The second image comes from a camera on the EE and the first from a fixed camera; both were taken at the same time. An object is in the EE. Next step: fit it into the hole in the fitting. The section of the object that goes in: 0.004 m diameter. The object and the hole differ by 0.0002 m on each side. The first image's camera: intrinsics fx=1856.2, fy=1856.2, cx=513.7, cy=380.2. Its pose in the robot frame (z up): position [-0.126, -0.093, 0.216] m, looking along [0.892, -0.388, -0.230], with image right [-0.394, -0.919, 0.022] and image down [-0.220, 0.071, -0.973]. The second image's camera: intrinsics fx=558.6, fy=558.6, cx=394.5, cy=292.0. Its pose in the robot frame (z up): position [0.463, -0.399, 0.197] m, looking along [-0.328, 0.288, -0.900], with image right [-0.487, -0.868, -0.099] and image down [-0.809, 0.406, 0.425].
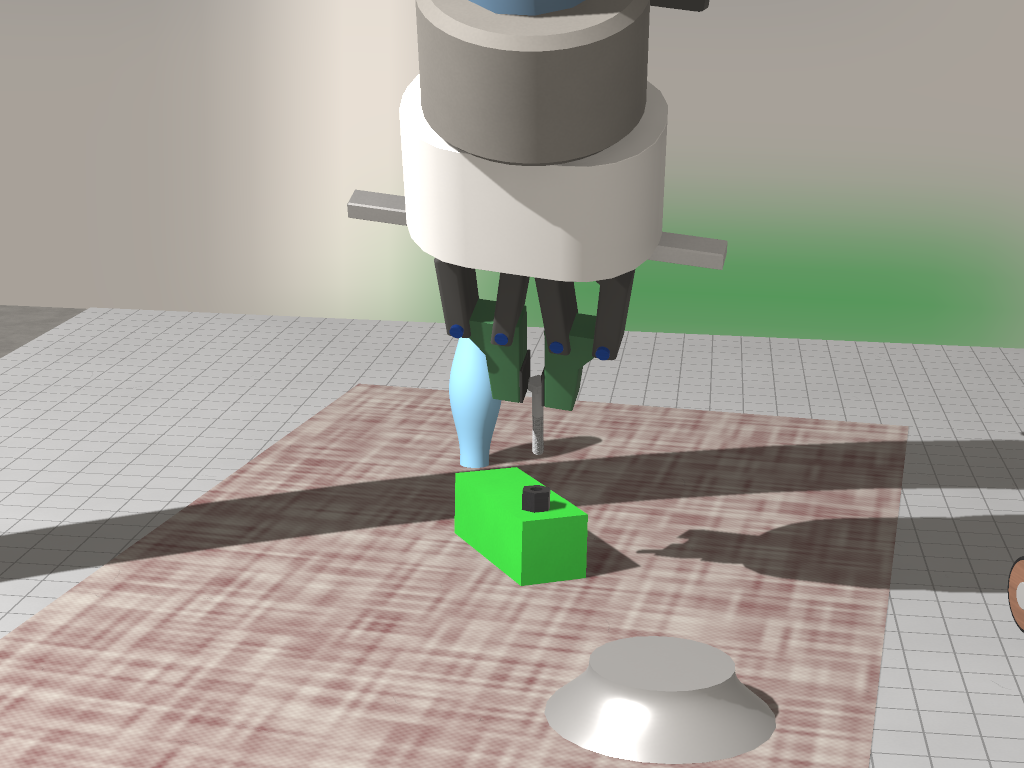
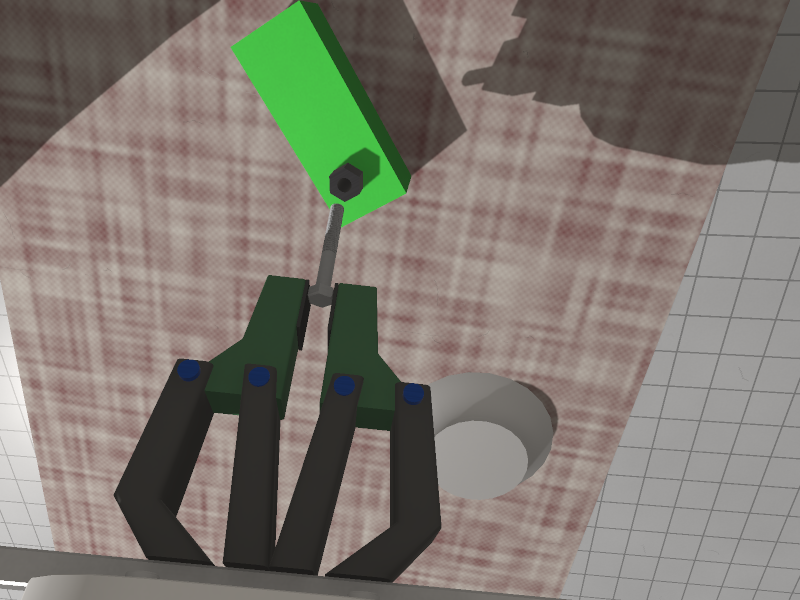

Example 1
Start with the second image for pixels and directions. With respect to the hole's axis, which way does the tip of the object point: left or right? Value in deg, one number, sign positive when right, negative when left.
-1
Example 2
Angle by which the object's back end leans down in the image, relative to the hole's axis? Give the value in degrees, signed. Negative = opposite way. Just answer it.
28
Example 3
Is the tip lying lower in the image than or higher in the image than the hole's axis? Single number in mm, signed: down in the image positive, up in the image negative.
3
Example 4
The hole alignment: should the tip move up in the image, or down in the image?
up
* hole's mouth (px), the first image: (536, 489)
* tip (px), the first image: (538, 451)
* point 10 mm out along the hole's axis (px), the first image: (537, 461)
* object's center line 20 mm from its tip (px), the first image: (537, 408)
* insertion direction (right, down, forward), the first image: [-0.02, 0.97, 0.23]
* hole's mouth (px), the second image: (344, 185)
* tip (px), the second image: (337, 207)
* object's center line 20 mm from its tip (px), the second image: (327, 262)
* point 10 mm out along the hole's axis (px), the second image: (338, 193)
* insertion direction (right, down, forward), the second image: [0.10, -0.42, 0.90]
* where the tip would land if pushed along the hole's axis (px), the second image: (346, 194)
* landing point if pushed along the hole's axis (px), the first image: (537, 491)
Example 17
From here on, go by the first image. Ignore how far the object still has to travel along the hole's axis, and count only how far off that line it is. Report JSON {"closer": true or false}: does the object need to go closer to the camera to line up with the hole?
{"closer": false}
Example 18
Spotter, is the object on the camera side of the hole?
Yes
